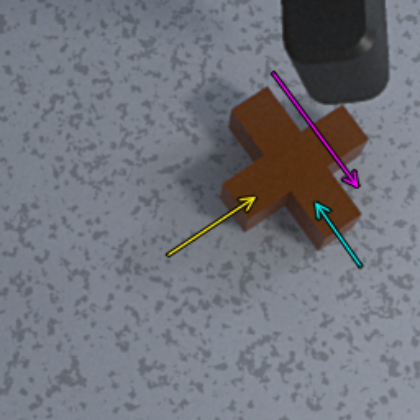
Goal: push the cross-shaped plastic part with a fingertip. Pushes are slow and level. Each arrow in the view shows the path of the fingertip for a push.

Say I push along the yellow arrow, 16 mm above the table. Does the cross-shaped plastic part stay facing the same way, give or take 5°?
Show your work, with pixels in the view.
The push goes from (168, 254) to (254, 197).
In the view, it goes mostly right.
The center of mass is at (292, 169).
The push's line passes through the center of mass.
Pushing right, through the center of mass, slides it with almost no turn.
Answer: Yes
